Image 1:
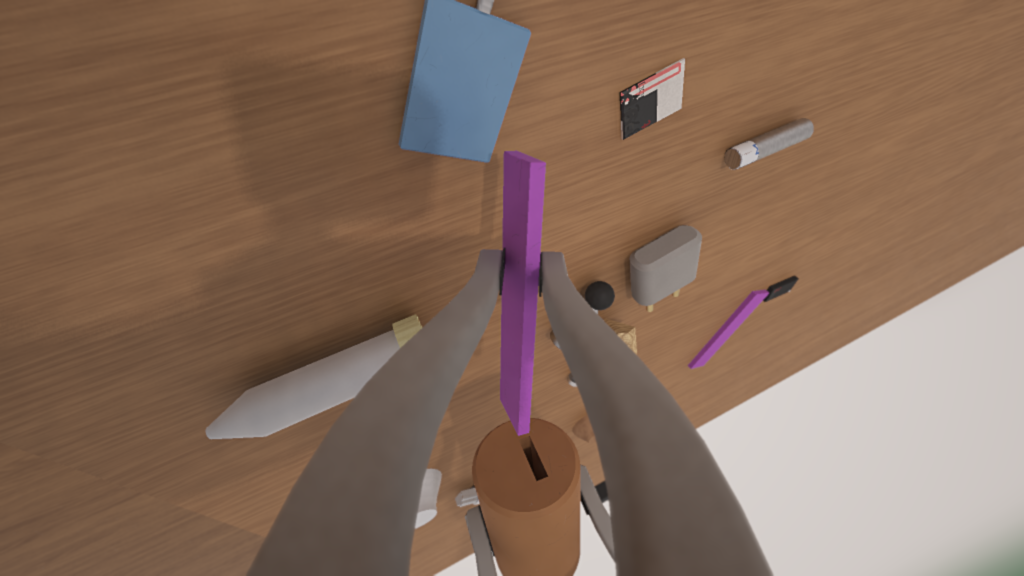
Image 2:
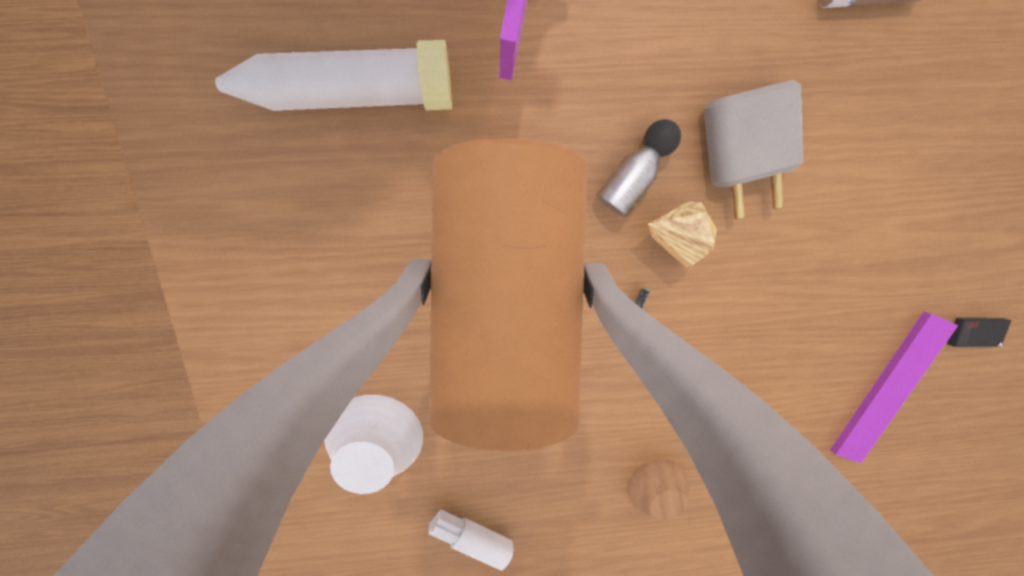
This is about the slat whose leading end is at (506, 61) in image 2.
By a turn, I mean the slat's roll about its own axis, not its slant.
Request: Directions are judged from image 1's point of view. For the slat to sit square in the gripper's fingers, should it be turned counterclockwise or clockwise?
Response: Clockwise
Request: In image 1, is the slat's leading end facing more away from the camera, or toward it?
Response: Away
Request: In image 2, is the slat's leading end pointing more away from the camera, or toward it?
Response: Toward
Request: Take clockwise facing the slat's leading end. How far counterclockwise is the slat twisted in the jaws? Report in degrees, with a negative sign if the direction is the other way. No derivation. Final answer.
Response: -22.7
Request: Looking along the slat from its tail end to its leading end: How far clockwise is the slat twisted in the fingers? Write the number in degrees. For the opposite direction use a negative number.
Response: -22.7
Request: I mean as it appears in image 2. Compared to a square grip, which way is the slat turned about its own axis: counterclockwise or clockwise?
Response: Clockwise
